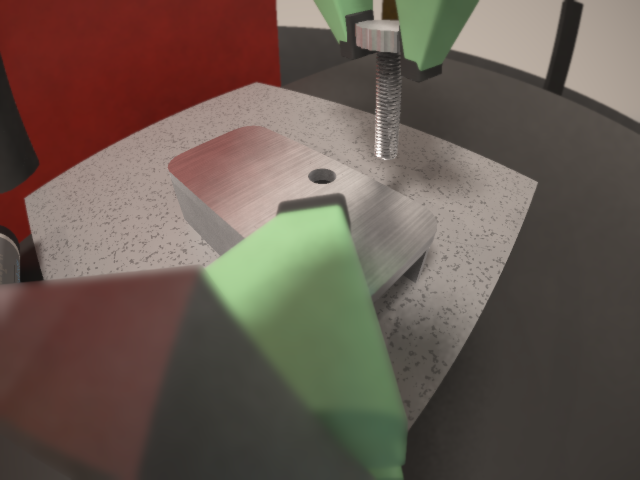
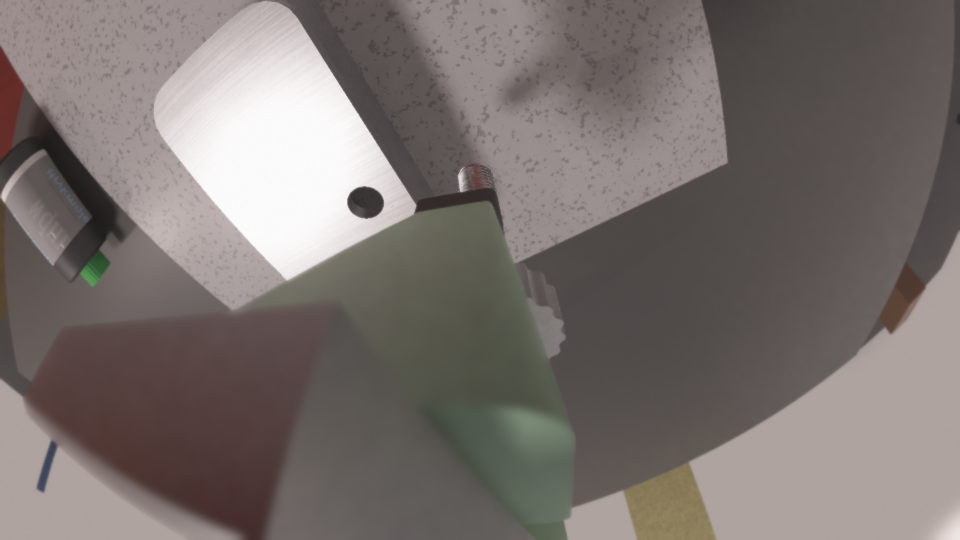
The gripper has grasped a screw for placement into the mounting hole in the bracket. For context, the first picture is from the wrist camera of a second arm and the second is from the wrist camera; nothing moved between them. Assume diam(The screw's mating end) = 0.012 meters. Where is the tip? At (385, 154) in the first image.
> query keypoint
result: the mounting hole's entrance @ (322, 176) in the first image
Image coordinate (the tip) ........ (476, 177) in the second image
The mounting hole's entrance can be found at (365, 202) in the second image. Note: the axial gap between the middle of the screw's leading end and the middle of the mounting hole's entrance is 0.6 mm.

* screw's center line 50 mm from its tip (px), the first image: (389, 59)
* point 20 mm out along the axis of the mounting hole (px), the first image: (322, 136)
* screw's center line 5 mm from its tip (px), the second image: (477, 185)
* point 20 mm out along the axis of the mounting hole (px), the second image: (357, 237)
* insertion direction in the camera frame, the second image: [-0.12, -0.66, 0.74]
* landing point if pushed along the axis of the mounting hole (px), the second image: (476, 177)
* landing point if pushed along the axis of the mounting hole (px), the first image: (385, 155)
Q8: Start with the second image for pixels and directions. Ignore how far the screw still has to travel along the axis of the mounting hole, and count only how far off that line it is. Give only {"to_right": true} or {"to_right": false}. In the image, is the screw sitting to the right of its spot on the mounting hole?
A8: {"to_right": true}
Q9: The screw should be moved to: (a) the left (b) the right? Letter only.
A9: a
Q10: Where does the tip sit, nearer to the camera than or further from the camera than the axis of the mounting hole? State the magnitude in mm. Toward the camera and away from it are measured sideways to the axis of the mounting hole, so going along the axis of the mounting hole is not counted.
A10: nearer, 10 mm
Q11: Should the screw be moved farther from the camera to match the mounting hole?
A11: Yes
